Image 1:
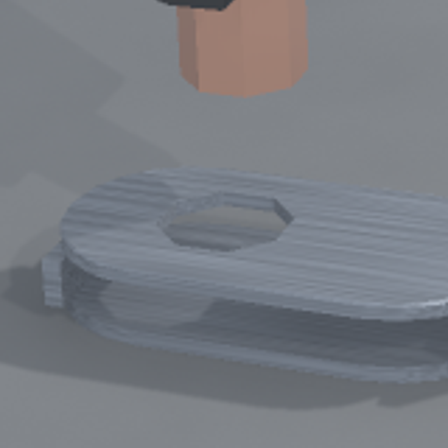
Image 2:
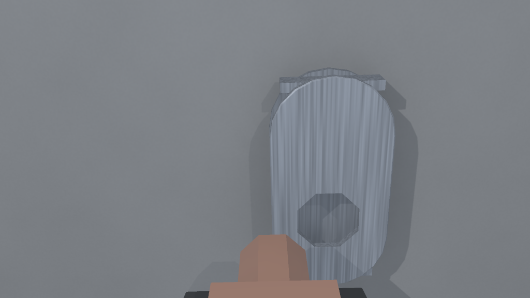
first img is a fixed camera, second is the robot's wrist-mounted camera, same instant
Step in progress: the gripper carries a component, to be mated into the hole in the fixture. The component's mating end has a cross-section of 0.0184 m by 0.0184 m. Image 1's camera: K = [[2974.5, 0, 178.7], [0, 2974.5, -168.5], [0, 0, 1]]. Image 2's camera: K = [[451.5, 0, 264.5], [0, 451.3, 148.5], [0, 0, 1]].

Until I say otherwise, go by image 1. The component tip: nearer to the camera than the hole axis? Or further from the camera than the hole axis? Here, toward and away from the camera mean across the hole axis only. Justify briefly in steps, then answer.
Image 1: tip at [244, 71], hole at [225, 220]
Image 2: tip at [273, 262], hole at [328, 220]
Let g be the gap along the axis, d the offset away from image 1's camera, and s the offset to the right in image 1
s ≈ 4.1 mm
In image 1 it looks 22.7 mm out along the axis: 0.9 g + 0.43 d = 22.7
In image 2 it looks -18.1 mm across the axis (right is positive): -0.99 d - 0.17 s = -18.1
Solving: g = 16.8 mm, d = 17.6 mm
Final answer: further

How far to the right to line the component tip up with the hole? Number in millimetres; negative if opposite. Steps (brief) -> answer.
Tip at [244, 71], hole at [225, 220]
Gap along the axis ≈ 16.8 mm
Pushed straight in, it lands at [249, 170]
Its miss has a component of 26.6 px to the right
Scale that way ≈ 6.49 px/mm
Offset = 26.6 / 6.49 = 4.1 mm
Final answer: -4.1
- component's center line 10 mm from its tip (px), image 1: [241, 12]
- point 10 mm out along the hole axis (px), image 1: [221, 160]
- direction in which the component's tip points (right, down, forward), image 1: [0.05, 0.95, 0.31]
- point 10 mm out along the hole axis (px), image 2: [332, 238]
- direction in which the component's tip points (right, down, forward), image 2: [0.00, -0.37, 0.93]
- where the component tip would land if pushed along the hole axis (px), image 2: [272, 230]
